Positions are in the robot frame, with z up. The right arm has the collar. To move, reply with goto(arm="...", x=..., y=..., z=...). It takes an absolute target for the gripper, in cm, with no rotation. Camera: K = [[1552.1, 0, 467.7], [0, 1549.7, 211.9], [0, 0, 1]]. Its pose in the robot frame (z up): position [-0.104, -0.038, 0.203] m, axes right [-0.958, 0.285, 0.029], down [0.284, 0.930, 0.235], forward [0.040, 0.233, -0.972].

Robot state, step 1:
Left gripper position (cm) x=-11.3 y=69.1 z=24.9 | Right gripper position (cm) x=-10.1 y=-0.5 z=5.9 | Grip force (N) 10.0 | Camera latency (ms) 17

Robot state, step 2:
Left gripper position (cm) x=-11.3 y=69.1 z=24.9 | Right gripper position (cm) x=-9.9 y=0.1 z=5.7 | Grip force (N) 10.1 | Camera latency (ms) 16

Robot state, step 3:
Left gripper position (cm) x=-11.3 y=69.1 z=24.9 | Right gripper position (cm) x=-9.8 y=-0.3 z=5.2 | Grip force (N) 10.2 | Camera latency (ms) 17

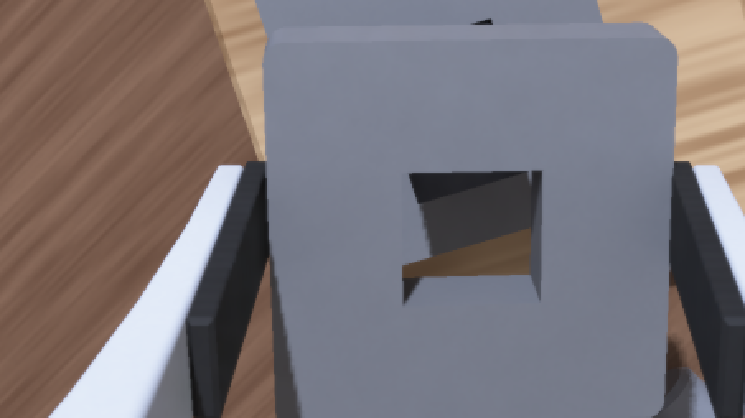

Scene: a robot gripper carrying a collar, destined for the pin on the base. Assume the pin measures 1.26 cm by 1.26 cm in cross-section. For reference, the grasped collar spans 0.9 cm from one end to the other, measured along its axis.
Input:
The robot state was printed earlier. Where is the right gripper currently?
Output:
x=-9.8 y=-0.3 z=5.2
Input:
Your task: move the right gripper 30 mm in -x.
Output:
goto(arm="right", x=-12.8, y=-0.3, z=5.2)
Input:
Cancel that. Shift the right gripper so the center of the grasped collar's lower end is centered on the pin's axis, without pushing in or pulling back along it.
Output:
goto(arm="right", x=-10.0, y=-1.1, z=5.2)
